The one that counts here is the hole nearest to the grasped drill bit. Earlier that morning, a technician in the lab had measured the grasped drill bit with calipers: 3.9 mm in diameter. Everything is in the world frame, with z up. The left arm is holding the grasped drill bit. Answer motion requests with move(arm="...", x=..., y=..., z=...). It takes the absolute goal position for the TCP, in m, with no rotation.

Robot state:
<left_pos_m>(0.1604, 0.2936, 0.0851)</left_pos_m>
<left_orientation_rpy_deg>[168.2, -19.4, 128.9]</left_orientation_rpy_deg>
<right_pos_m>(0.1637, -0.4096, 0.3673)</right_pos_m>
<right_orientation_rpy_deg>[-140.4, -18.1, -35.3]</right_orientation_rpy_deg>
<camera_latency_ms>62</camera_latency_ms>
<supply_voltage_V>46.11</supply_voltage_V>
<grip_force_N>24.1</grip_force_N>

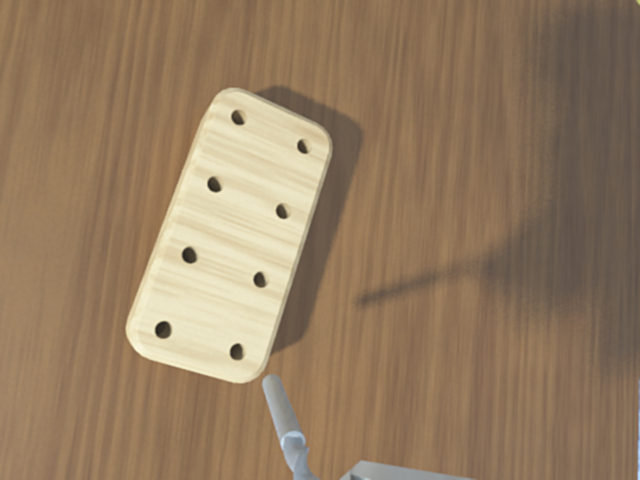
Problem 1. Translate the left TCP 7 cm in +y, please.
move(arm="left", x=0.1604, y=0.3636, z=0.0851)
